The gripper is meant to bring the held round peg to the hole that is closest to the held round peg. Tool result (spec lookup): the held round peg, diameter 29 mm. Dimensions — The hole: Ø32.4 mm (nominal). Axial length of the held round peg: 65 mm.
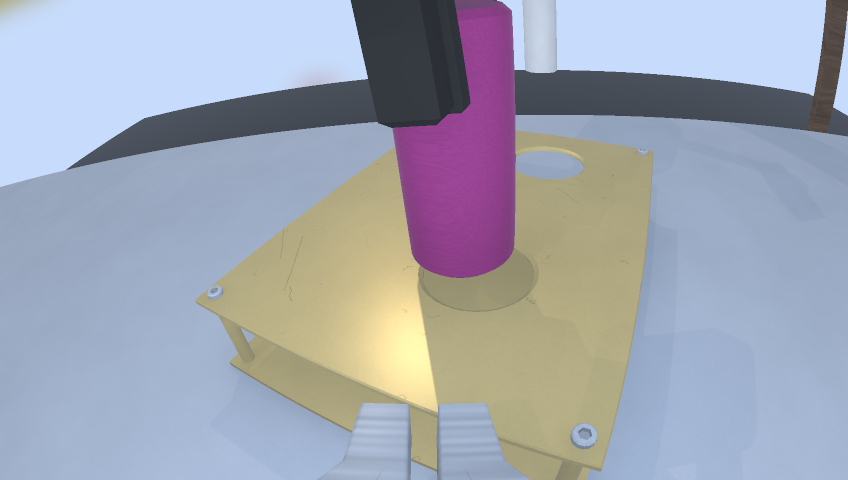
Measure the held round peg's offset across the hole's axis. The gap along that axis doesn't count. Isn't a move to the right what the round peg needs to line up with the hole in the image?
Yes

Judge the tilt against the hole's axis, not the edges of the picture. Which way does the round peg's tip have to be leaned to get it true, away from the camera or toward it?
Toward

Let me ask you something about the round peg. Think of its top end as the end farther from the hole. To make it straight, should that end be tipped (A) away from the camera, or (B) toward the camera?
A

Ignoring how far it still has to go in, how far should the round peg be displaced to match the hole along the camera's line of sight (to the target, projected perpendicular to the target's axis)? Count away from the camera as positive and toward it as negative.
-1.6 mm
